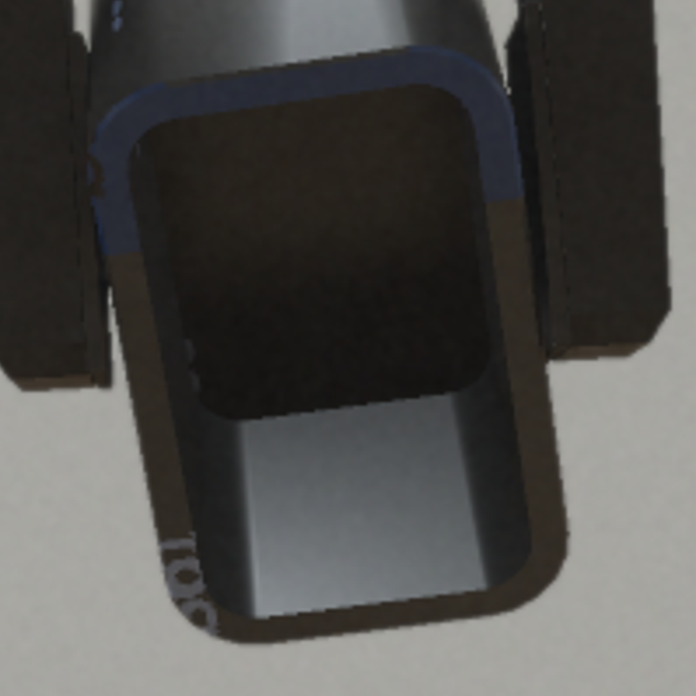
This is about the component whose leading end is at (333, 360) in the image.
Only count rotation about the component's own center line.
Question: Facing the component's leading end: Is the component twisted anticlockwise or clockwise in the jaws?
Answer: Anticlockwise
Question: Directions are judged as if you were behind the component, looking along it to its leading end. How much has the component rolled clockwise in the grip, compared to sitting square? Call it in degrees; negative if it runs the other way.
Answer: +5
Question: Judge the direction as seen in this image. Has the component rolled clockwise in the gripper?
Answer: No
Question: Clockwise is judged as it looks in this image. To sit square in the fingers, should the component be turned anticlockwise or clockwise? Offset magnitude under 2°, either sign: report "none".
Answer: Clockwise
